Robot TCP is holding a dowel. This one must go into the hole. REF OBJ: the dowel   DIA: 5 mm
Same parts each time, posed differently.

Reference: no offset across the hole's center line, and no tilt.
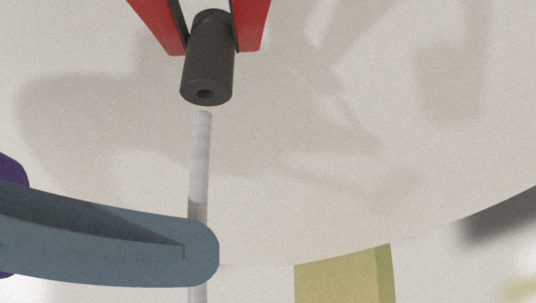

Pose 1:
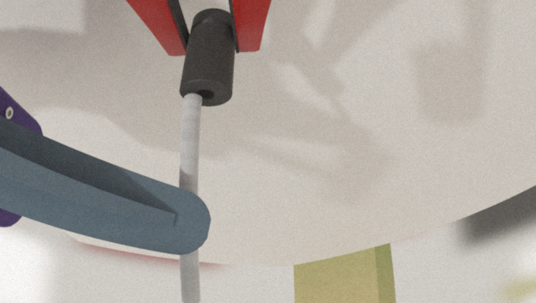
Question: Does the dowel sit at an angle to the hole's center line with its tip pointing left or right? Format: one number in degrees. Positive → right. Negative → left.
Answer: -2

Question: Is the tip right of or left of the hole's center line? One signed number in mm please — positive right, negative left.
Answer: -3.3

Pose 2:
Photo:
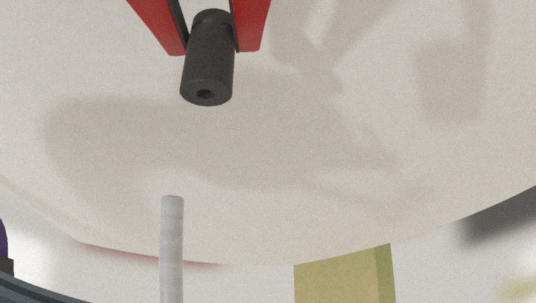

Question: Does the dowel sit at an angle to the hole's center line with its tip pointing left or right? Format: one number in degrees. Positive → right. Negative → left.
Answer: 0

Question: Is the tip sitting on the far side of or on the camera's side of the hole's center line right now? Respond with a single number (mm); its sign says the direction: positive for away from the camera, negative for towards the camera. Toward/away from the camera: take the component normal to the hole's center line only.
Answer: -9.0

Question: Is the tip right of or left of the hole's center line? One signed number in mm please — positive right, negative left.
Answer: -5.7

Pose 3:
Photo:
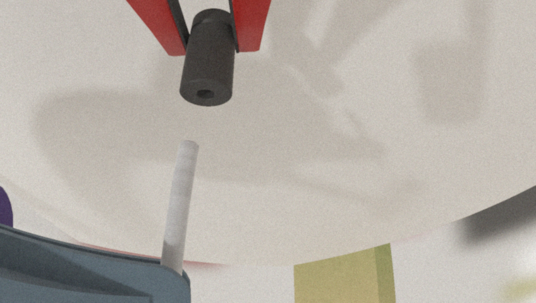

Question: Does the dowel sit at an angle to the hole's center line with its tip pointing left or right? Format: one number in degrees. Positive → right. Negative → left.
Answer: 6

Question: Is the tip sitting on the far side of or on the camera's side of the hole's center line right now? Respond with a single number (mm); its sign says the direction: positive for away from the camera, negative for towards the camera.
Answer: -3.2

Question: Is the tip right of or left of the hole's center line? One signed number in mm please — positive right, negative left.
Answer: -2.8

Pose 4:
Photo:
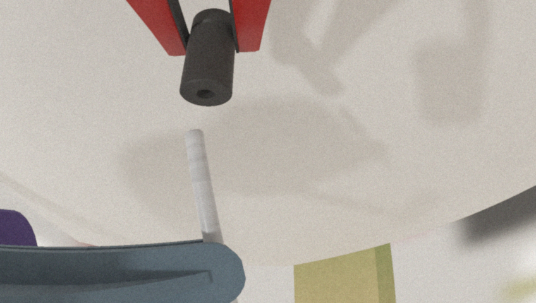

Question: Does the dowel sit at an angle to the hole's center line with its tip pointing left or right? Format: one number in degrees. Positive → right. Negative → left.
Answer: -13

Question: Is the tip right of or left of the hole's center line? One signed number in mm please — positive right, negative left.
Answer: -2.2

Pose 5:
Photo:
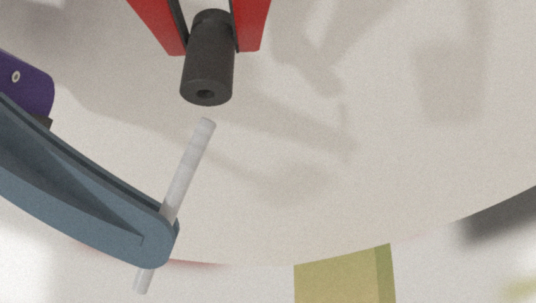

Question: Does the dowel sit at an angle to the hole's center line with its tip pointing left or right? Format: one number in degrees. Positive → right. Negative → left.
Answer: 21

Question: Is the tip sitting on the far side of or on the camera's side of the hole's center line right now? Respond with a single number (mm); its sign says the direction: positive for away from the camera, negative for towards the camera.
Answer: 0.1

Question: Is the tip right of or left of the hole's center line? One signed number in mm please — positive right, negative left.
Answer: 1.7

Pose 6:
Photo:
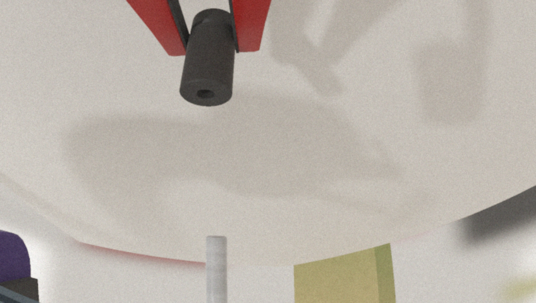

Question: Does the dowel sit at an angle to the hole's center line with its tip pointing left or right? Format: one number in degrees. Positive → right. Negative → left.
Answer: 0

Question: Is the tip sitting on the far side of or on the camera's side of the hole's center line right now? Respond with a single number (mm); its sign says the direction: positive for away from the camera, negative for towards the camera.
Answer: -2.2

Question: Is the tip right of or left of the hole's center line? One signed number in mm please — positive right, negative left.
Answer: 4.6

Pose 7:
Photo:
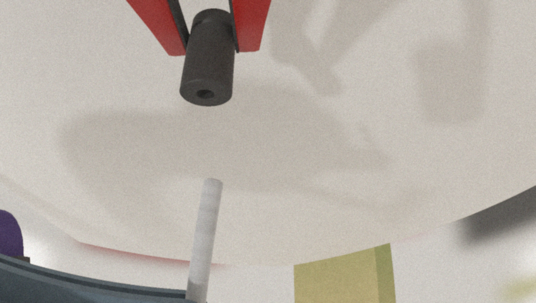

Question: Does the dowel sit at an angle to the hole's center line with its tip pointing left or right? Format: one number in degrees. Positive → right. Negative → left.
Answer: 8

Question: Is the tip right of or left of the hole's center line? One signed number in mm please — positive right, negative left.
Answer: 3.8
